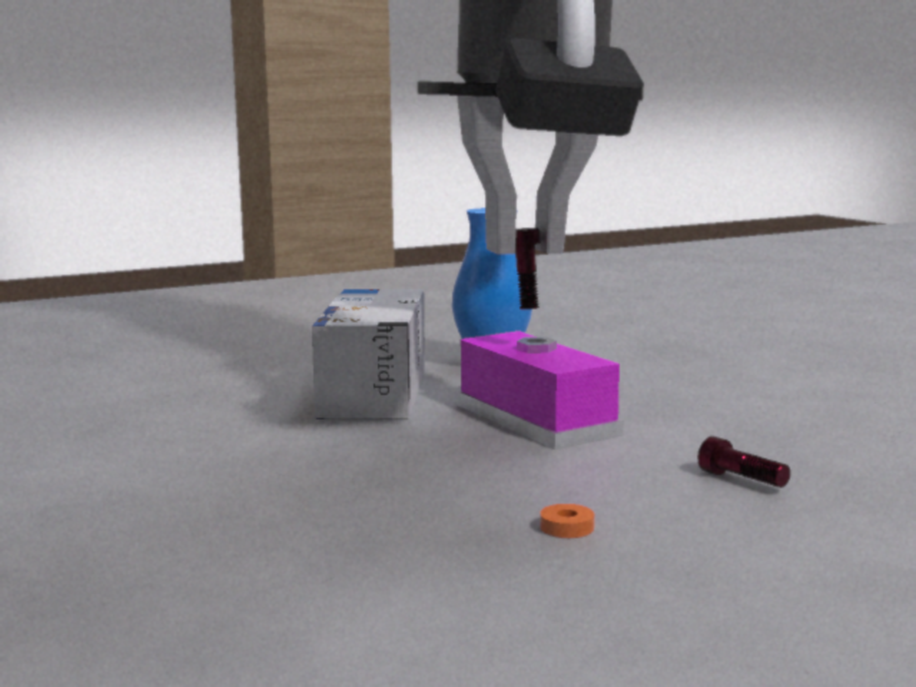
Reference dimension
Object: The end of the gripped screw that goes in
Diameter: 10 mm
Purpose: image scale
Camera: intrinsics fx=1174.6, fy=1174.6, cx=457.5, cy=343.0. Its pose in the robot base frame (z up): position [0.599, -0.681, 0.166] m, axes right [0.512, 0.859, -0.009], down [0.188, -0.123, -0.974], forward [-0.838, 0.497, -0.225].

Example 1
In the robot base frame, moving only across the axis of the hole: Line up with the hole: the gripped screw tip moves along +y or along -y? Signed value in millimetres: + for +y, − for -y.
2
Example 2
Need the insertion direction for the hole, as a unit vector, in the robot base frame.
[0.00, 0.00, -1.00]
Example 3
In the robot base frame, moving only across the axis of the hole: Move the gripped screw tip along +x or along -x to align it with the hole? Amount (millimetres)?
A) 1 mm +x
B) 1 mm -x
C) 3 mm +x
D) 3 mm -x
C
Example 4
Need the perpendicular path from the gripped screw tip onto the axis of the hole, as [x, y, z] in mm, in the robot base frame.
[3.0, 2.2, 0.0]
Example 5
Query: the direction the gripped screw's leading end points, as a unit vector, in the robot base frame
[0.09, 0.03, -1.00]
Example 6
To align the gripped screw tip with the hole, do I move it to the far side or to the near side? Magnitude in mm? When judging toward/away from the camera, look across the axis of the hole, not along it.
Unclear from this view: probably between 9 mm to the near side and 4 mm to the far side. A closer look or another angle would help.
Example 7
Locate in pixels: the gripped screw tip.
(529, 308)
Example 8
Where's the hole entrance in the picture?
(536, 340)
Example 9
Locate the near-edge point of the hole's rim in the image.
(536, 343)
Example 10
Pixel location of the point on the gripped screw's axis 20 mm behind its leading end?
(526, 267)
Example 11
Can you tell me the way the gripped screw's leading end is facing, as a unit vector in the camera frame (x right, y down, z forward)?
[0.08, 0.98, 0.16]
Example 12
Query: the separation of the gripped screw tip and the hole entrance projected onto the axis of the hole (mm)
16
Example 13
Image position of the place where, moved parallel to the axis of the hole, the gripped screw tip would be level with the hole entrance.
(529, 340)
